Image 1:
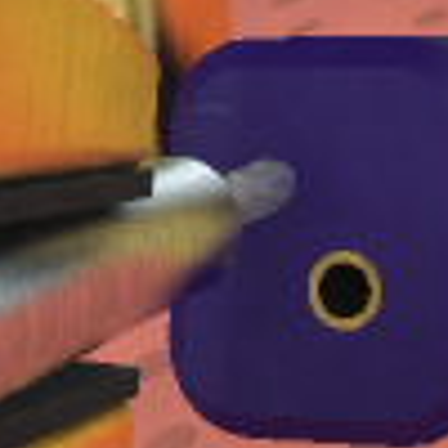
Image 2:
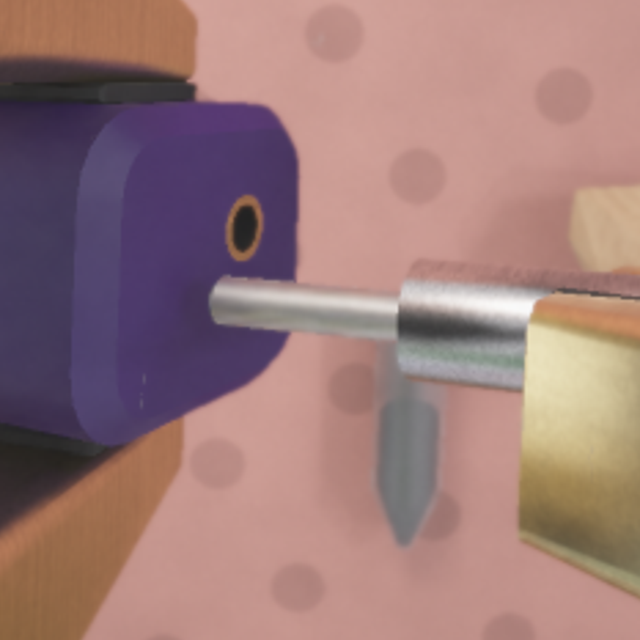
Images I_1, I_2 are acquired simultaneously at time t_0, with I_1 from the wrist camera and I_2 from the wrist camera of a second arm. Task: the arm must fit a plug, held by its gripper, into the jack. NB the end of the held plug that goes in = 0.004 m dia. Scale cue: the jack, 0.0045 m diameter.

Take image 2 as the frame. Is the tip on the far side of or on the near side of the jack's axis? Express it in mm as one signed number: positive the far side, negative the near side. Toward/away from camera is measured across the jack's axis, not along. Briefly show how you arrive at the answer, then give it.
Image 2: tip at (216, 299), jack at (244, 228)
Image 1: tip at (274, 182), jack at (344, 290)
Let g be the gap along the axis, d the offset away from image 2's camera, and s the offset downward in image 2
s ≈ 6.5 mm
In image 2 it looks -1.6 mm out along the axis: 0.85 g + 0.53 d - 0.02 s = -1.6
In image 1 it looks -9.8 mm across the axis (down is positive): 0.83 d - 0.56 s = -9.8
Solving: g = 2.9 mm, d = -7.4 mm
=> -7.4
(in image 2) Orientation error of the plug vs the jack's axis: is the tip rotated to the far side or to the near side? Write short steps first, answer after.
If it were straight, the plug would be seen about 57° from end-on
It's seen about 61° from end-on
Its tail end leans 61 - 57 = 4° to the far side, so its tip points to the near side
=> Near side
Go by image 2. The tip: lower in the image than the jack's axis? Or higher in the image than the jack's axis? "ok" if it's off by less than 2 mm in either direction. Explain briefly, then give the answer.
Tip at (216, 299), jack at (244, 228)
Gap along the axis ≈ 3.0 mm
Pushed straight in, it lands at (187, 295)
Its miss has a component of 73.8 px toward the bottom of the picture
Scale that way ≈ 11.36 px/mm
Offset = 73.8 / 11.36 = 6.5 mm
=> Lower
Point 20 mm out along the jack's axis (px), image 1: (242, 331)
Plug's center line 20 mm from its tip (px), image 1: (165, 231)
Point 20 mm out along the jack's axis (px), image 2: (441, 248)
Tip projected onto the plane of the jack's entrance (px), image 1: (289, 179)
